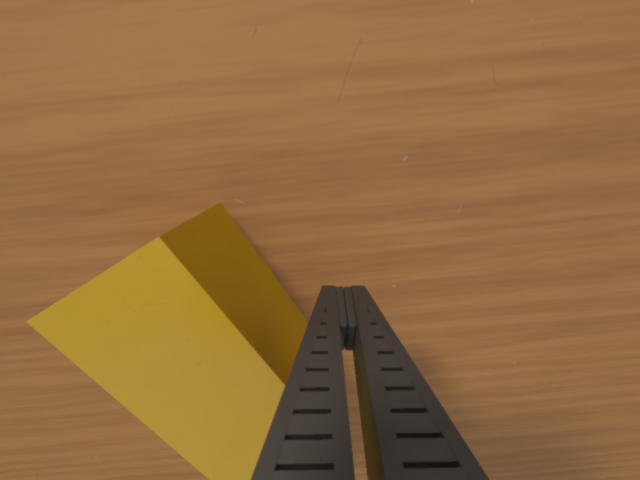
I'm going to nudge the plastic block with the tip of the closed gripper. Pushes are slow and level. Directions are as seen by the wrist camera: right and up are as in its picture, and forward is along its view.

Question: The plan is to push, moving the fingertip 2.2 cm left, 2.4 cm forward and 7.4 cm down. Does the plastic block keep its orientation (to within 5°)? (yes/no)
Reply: no

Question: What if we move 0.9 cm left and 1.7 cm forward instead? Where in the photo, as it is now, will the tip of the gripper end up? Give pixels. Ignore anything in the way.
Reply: (314, 289)

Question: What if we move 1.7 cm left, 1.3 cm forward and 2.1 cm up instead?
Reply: (293, 237)

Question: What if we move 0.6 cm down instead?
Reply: (341, 317)

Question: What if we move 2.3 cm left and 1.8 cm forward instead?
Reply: (279, 288)
